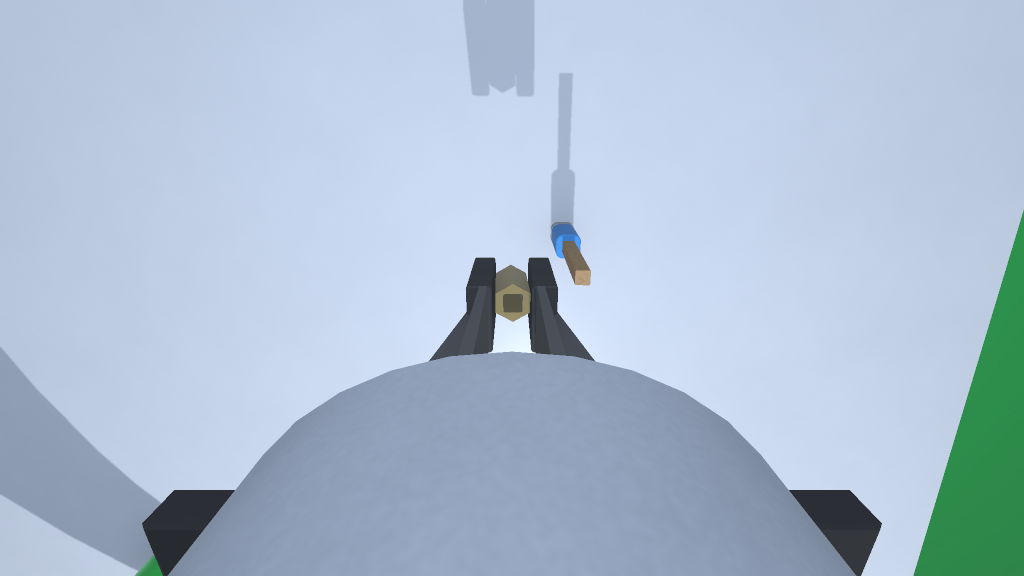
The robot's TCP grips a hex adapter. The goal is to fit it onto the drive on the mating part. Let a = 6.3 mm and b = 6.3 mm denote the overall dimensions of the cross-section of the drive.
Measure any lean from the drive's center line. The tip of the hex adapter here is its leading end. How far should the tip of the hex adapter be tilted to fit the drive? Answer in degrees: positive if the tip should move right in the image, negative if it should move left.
+3°
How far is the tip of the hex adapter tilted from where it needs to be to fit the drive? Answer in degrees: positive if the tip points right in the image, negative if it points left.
-3°
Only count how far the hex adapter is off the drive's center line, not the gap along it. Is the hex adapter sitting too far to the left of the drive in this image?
Yes
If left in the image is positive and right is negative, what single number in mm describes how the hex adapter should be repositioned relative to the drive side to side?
-29 mm
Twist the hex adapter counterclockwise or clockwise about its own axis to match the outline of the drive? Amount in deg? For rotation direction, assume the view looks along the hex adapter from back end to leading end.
0 deg
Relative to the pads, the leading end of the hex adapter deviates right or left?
Left
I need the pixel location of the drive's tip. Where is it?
(582, 277)
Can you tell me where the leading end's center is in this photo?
(510, 281)
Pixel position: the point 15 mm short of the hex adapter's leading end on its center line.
(511, 292)
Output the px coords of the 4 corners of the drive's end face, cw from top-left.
(575, 270), (591, 270), (590, 285), (574, 285)
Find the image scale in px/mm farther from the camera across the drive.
2.3
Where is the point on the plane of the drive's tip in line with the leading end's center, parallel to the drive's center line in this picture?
(510, 279)
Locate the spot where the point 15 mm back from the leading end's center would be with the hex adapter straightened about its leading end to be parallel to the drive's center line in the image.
(510, 294)
